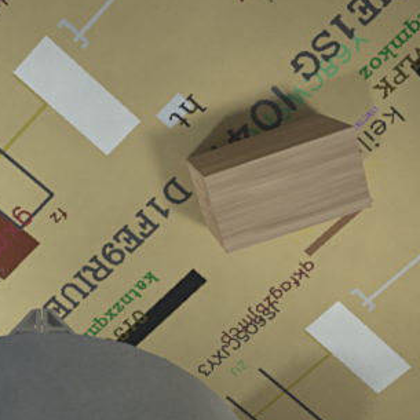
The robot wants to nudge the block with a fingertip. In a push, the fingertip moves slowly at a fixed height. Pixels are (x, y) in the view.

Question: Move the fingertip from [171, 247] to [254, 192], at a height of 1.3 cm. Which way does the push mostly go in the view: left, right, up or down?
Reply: right

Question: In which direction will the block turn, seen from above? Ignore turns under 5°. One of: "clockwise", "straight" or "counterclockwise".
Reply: straight
